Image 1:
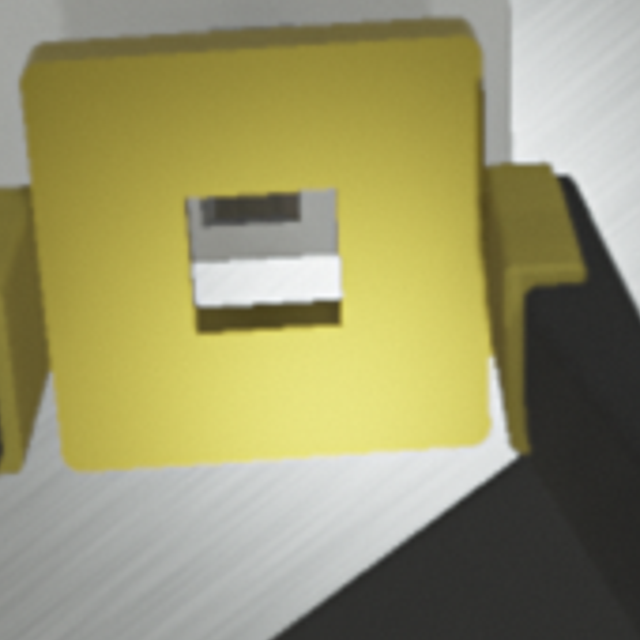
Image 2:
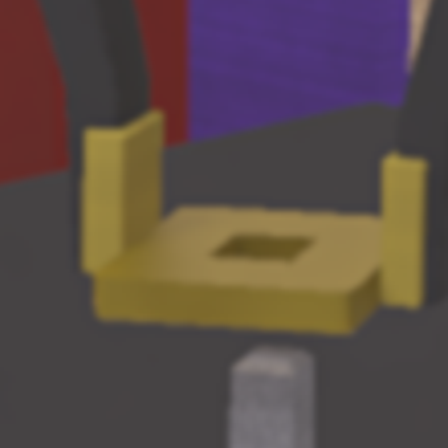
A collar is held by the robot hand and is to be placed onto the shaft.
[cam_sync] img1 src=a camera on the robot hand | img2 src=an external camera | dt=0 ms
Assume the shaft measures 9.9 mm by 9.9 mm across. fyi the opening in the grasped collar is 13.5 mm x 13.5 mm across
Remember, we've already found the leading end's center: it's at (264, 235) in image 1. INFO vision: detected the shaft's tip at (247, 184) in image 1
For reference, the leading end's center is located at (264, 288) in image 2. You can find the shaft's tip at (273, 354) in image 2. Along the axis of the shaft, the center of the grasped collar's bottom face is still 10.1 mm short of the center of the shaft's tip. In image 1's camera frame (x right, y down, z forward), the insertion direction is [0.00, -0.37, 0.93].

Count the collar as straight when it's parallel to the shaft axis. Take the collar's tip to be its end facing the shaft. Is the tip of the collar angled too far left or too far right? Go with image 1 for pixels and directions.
Too far left
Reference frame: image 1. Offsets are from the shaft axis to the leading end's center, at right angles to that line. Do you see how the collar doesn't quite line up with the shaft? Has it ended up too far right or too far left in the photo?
It's ended up too far right.
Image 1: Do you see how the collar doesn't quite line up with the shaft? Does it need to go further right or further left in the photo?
It needs to go further left.
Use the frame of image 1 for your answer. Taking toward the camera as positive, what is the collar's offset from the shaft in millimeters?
-1 mm
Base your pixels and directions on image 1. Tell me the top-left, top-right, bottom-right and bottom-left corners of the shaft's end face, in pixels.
(210, 154), (280, 150), (284, 214), (215, 218)
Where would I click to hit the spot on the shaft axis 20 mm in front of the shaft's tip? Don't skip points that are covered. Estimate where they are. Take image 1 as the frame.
(241, 271)
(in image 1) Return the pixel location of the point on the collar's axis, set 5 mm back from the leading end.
(264, 256)
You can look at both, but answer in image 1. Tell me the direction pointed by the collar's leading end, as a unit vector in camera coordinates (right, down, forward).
[-0.03, -0.34, 0.94]
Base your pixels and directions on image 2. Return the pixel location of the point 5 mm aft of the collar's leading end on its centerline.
(263, 257)
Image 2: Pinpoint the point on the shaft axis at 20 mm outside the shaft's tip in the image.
(273, 228)
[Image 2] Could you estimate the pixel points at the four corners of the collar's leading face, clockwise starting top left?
(91, 318), (184, 245), (428, 260), (351, 335)
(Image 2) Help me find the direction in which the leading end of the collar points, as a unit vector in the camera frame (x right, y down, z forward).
[-0.01, 0.97, 0.24]
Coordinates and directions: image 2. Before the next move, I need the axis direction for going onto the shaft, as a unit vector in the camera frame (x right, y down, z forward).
[-0.04, 0.97, 0.22]
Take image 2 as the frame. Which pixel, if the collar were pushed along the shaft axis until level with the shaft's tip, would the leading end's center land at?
(264, 351)
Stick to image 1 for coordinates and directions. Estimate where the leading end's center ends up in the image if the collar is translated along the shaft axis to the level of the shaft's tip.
(265, 193)
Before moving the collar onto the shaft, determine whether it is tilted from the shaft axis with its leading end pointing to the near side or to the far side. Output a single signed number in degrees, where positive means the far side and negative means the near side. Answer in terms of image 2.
1
